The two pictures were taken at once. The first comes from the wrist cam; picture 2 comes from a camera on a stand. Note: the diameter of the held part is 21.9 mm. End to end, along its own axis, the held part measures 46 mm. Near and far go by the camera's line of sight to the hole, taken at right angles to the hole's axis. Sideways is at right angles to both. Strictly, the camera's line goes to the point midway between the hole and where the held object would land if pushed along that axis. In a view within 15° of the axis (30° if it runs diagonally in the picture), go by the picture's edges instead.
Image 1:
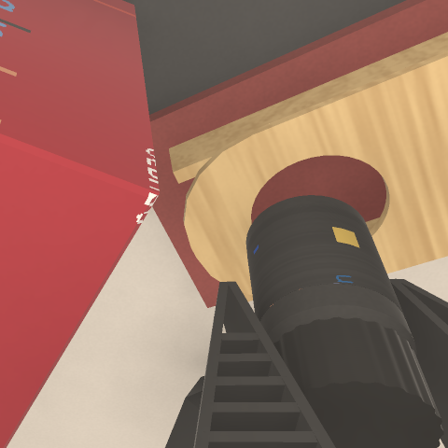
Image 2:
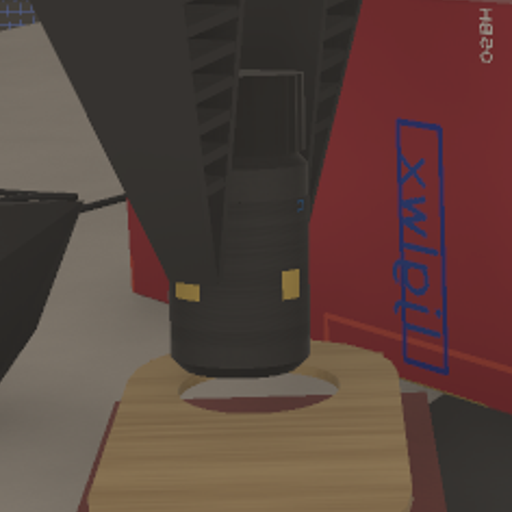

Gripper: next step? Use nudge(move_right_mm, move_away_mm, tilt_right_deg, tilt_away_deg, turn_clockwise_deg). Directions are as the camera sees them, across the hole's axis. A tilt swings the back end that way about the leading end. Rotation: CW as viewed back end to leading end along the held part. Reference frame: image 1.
nudge(4.3, -2.8, 5, 2, 0)
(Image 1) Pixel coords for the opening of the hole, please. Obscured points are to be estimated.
(318, 211)
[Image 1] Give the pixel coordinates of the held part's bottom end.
(303, 235)
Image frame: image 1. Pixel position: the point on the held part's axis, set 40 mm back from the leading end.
(346, 396)
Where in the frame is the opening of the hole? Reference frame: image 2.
(258, 387)
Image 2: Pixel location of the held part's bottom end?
(240, 366)
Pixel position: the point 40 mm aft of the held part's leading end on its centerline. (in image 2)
(237, 112)
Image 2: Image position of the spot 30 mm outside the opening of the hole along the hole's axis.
(250, 197)
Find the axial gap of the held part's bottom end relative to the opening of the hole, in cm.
0.21 cm
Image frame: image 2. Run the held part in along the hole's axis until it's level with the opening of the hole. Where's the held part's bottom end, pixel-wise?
(240, 379)
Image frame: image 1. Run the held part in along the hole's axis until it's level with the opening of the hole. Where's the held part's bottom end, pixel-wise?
(301, 229)
